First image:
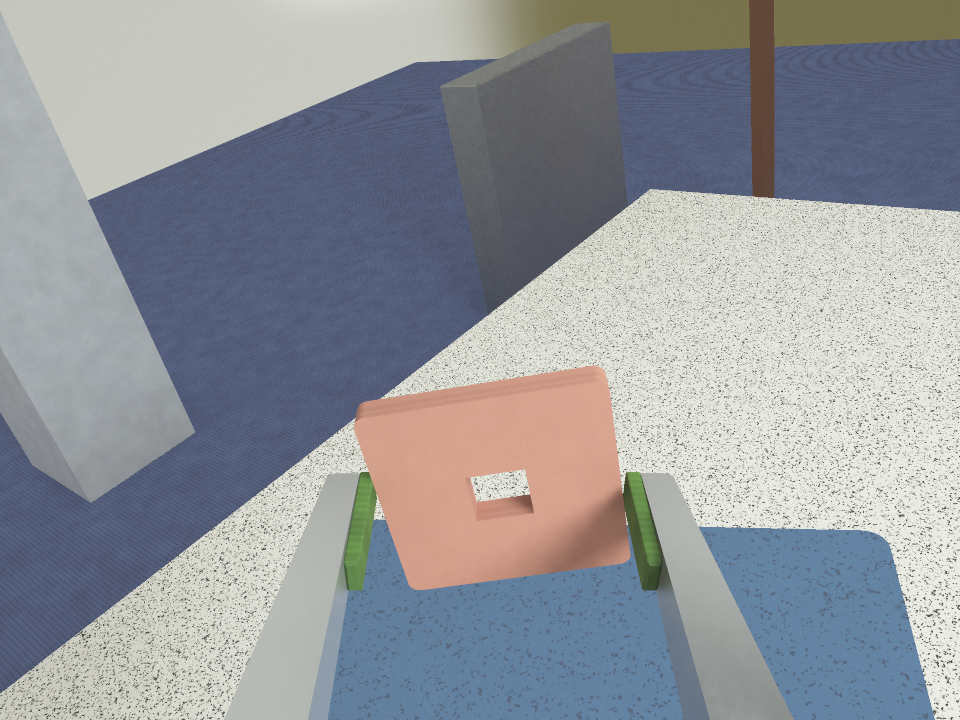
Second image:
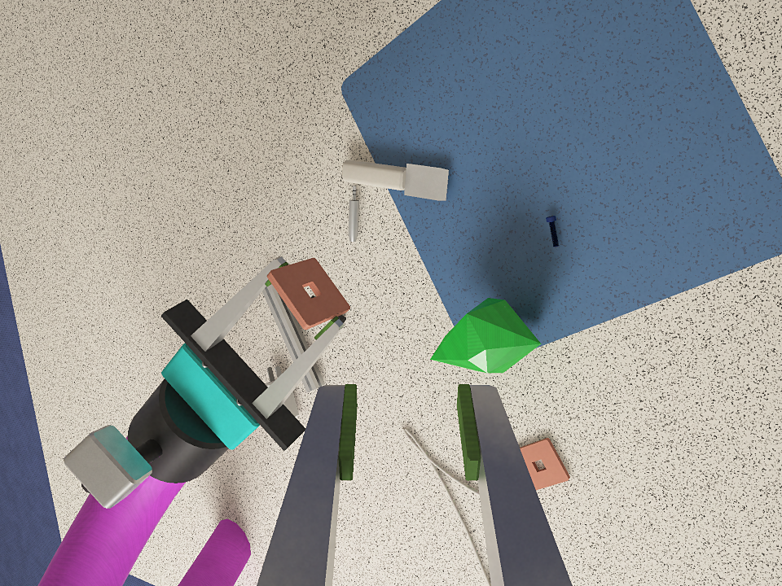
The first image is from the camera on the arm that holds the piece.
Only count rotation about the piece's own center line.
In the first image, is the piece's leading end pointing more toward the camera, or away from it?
away

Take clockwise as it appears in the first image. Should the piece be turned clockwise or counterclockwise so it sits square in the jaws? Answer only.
clockwise
